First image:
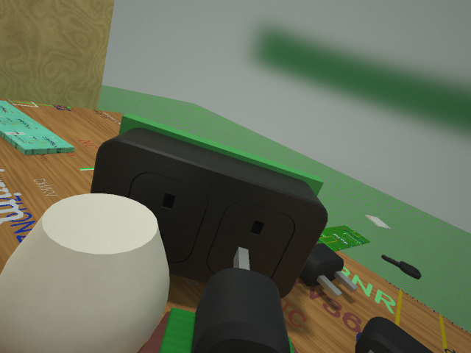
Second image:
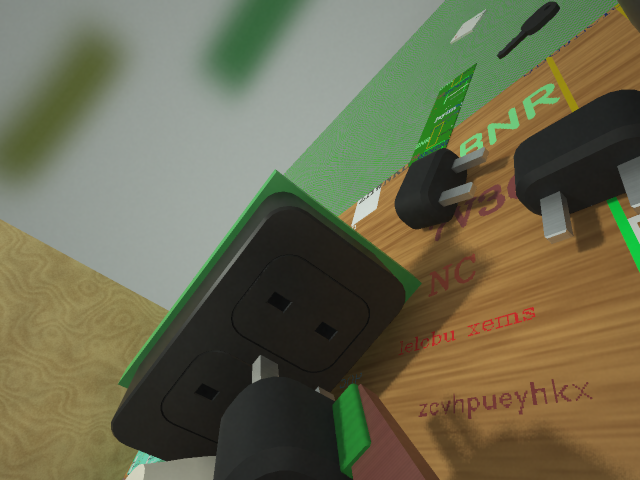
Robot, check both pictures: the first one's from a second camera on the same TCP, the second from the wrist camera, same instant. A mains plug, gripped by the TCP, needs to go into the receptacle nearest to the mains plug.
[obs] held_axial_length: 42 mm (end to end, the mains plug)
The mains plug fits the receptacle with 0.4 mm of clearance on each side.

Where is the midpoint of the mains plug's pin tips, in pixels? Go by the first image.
[231, 274]
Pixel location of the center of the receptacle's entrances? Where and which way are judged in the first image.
[249, 245]
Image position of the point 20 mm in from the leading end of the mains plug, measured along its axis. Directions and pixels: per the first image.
[231, 315]
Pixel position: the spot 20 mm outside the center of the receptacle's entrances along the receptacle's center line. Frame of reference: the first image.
[252, 273]
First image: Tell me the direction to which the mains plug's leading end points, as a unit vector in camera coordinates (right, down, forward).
[0.00, -0.35, 0.94]
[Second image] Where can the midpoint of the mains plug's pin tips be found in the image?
[294, 379]
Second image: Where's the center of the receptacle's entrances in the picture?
[303, 317]
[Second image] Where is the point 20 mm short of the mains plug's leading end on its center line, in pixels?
[302, 432]
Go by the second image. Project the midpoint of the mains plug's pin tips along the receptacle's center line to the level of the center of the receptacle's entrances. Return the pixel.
[288, 335]
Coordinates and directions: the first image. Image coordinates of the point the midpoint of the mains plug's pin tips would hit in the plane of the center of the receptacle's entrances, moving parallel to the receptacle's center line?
[232, 240]
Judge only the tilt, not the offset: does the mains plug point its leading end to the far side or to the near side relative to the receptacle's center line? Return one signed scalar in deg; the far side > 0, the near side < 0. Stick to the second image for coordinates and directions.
0
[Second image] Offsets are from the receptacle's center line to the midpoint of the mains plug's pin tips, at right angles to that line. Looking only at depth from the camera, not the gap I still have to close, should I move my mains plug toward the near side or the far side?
Toward the near side.
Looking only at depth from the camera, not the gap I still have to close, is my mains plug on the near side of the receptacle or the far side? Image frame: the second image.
It's on the far side.
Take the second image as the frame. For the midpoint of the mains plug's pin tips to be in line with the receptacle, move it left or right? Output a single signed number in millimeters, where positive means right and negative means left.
6.8
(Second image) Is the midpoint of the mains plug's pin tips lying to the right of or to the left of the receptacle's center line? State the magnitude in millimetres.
6.8 mm left
